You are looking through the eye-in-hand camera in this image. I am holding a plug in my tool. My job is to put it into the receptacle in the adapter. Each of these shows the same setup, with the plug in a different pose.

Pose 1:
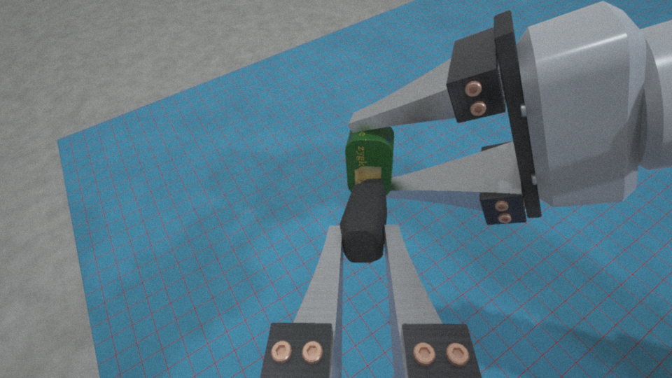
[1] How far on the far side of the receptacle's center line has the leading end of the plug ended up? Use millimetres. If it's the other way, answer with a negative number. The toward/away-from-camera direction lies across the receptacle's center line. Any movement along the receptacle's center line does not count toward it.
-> +4
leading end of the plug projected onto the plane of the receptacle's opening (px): (372, 186)
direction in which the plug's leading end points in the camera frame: [0.20, -0.42, 0.89]

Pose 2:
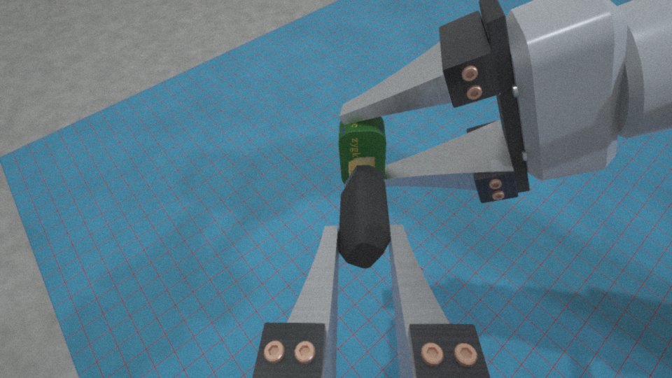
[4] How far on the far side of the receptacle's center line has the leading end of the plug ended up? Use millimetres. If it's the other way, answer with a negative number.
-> -3
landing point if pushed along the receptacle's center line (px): (361, 167)
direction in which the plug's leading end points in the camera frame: [0.05, -0.67, 0.74]

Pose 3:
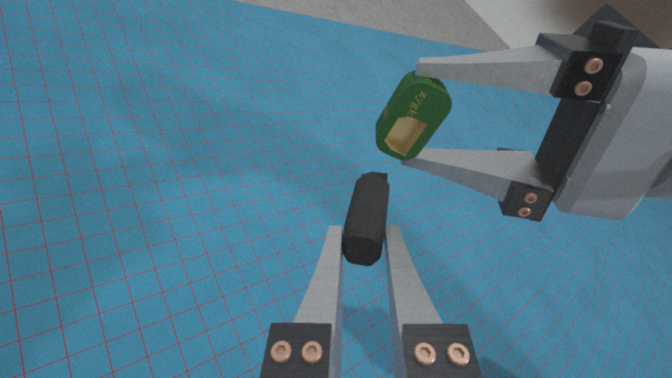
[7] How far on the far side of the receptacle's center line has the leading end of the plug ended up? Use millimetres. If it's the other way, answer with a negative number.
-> +25
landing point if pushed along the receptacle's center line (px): (372, 178)
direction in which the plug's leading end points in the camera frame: [0.20, -0.54, 0.82]

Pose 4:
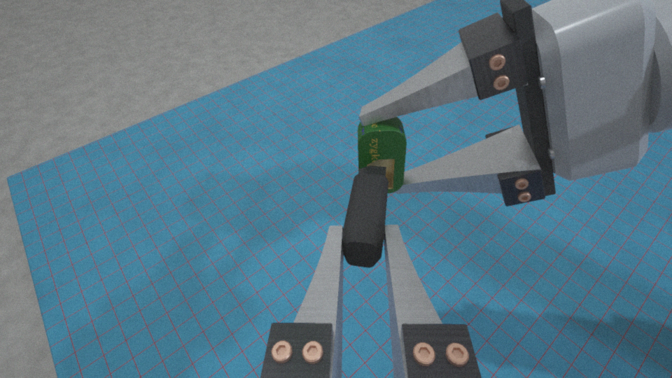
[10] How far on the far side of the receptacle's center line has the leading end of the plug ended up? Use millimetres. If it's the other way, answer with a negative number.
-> -1
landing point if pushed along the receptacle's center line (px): (371, 174)
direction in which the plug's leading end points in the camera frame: [0.18, -0.64, 0.75]

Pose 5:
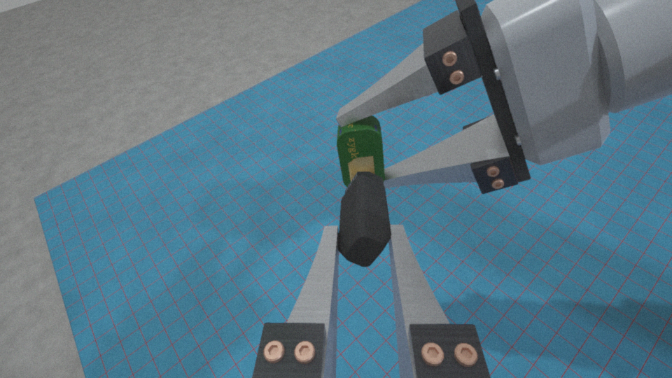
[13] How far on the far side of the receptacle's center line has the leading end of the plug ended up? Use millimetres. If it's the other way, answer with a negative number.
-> 0
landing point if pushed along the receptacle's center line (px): (361, 171)
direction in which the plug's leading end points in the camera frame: [0.06, -0.56, 0.83]

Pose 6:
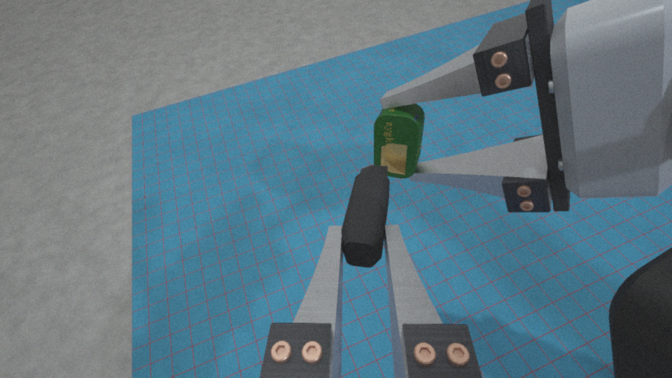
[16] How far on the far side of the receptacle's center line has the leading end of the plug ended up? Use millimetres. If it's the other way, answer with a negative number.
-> +1
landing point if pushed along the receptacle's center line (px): (384, 157)
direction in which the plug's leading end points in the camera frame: [0.21, -0.65, 0.73]

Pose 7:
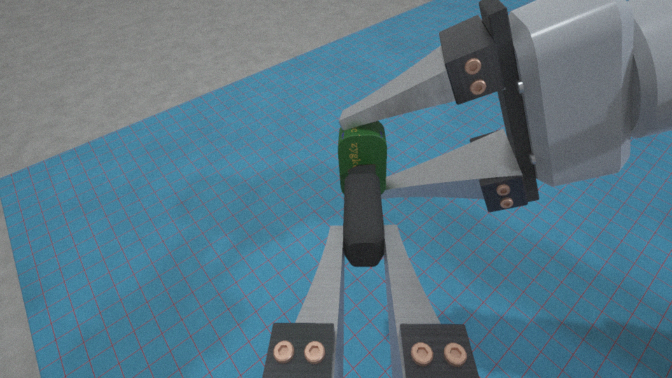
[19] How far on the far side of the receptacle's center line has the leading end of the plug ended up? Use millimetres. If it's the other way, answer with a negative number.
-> 0
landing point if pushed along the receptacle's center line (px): (361, 179)
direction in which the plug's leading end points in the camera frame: [0.05, -0.65, 0.76]

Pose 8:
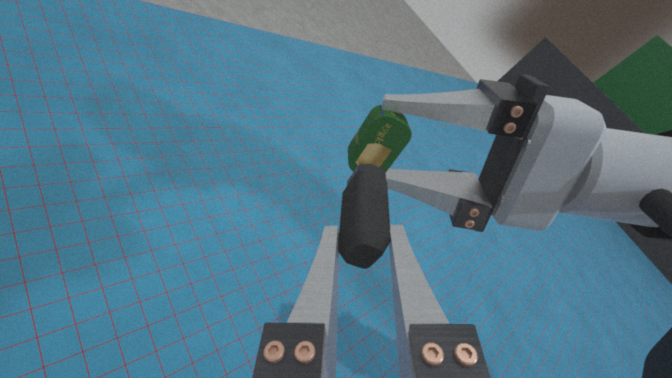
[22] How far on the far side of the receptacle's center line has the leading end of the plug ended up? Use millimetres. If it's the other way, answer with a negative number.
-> -3
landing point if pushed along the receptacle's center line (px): (361, 155)
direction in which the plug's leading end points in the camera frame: [0.08, -0.69, 0.72]
